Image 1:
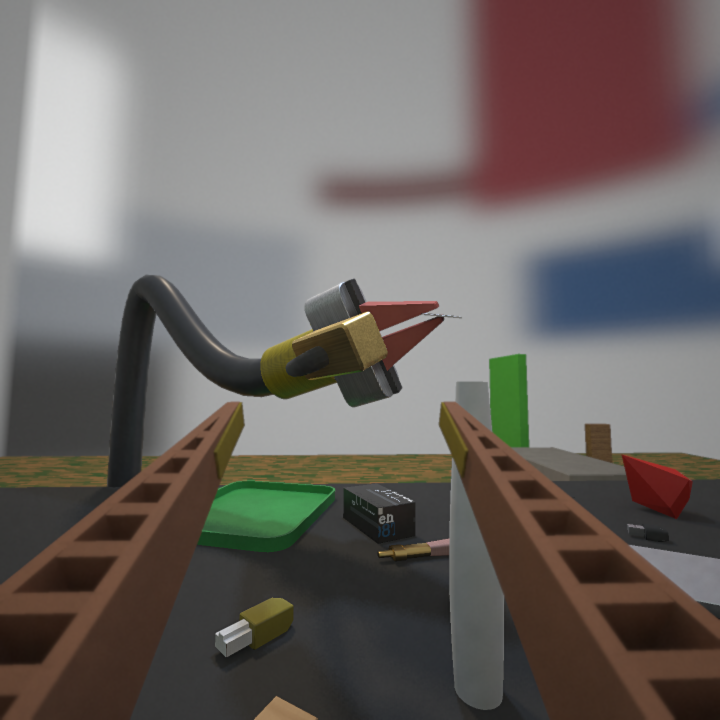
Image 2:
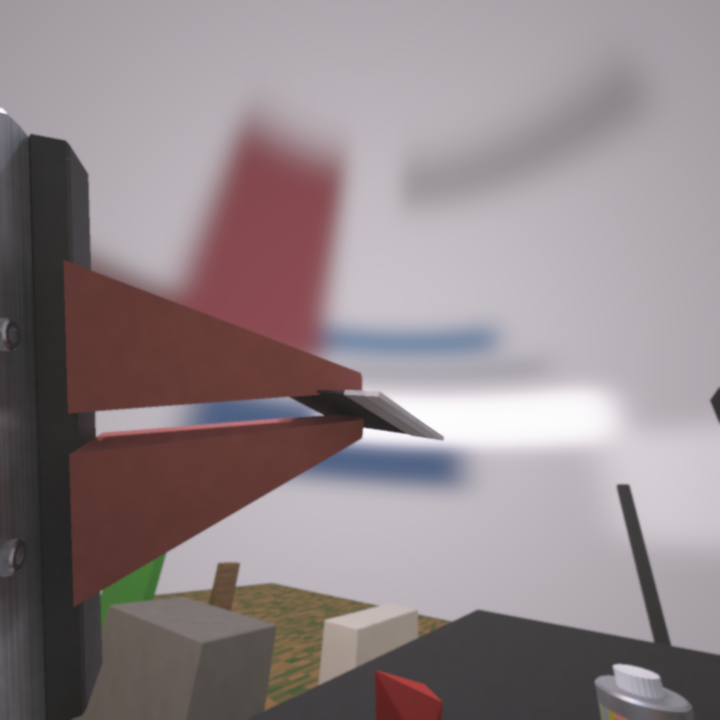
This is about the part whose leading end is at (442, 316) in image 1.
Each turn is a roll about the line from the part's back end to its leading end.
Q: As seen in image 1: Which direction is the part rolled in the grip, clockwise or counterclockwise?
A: clockwise

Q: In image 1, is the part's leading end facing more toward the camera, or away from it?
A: toward

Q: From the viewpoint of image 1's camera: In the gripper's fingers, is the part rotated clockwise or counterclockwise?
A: clockwise

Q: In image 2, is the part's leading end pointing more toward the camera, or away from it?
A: toward
